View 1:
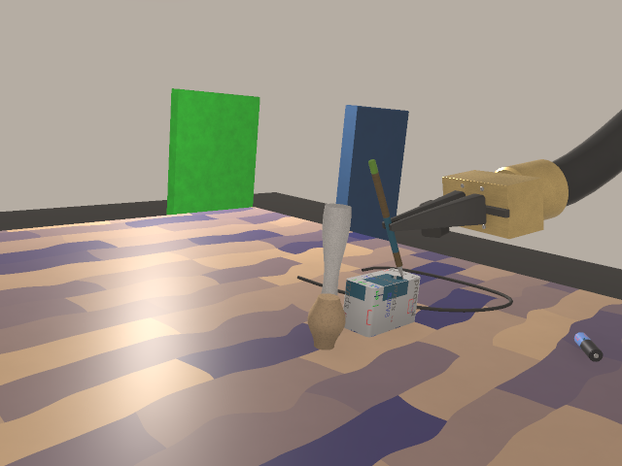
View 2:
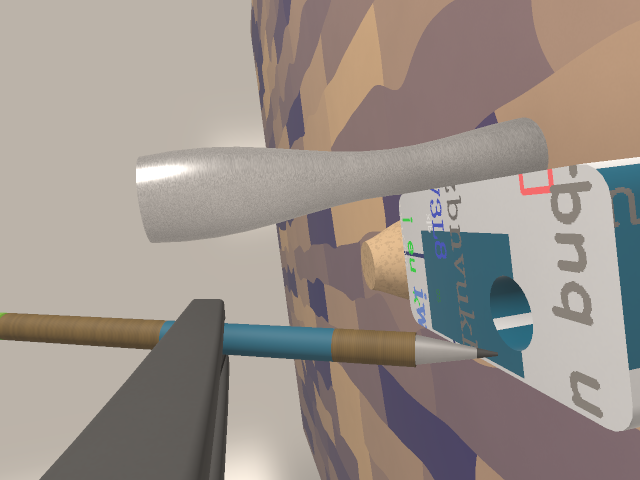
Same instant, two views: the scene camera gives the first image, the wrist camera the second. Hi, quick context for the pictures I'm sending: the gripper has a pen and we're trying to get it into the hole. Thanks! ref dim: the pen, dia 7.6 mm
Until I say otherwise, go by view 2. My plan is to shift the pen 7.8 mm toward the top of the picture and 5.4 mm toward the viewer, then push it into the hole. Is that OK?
Not yet. Swing the pen's back end 13 deg toward the bottom of the picture and 22 deg toward the viewer, pivoting on its leading end. Then make that move, and slide it straight in.
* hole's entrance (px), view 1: (397, 277)
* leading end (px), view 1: (402, 278)
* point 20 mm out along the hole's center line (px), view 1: (399, 260)
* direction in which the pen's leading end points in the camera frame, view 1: [0.29, 0.86, 0.42]
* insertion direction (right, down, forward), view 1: [-0.09, 0.97, 0.21]
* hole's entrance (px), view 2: (509, 312)
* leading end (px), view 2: (497, 354)
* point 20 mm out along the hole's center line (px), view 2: (418, 328)
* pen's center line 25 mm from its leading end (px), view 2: (380, 347)
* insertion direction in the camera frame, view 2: [0.98, -0.13, 0.17]
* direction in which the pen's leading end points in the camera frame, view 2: [0.97, -0.01, -0.26]
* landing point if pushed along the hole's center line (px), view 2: (507, 352)
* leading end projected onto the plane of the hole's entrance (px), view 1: (402, 279)
